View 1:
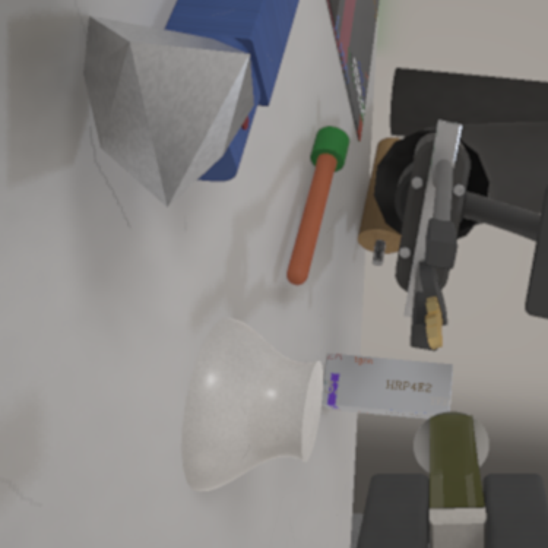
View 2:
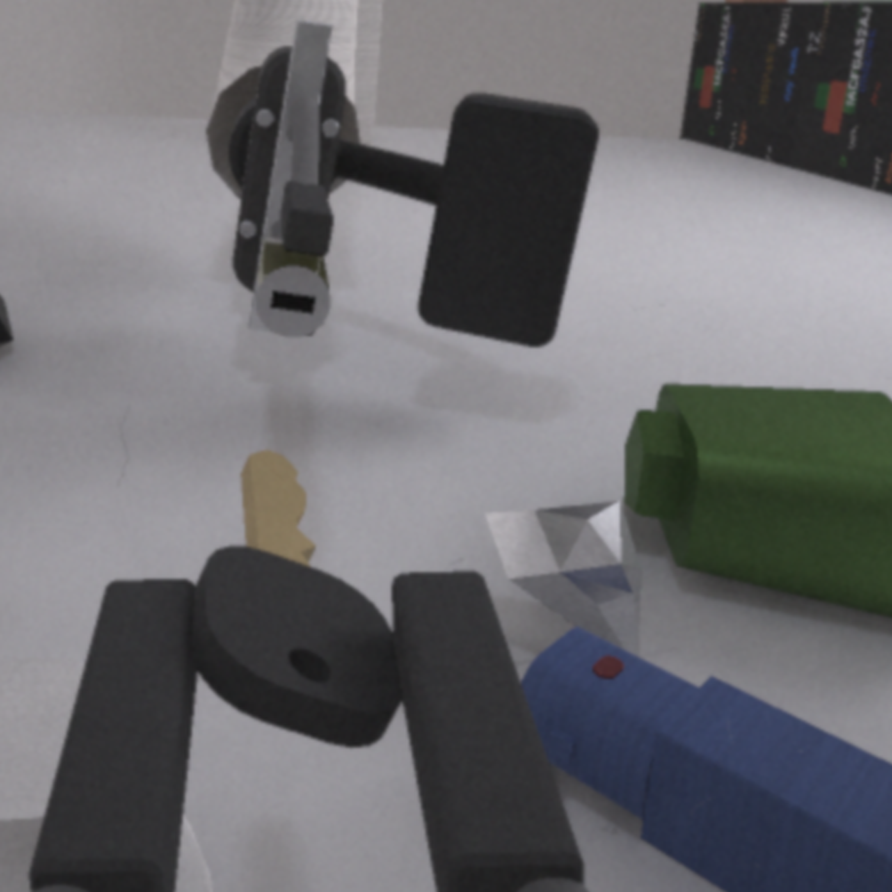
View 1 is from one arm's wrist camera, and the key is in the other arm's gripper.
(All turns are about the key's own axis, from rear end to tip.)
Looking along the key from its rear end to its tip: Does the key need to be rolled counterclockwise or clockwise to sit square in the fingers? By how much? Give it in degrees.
26° counterclockwise

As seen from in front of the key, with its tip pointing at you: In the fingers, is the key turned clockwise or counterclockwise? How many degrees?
26° counterclockwise

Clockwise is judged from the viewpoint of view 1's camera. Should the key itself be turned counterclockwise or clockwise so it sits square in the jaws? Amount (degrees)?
26° clockwise

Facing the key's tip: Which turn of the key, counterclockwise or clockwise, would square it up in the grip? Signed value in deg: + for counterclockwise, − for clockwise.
-26
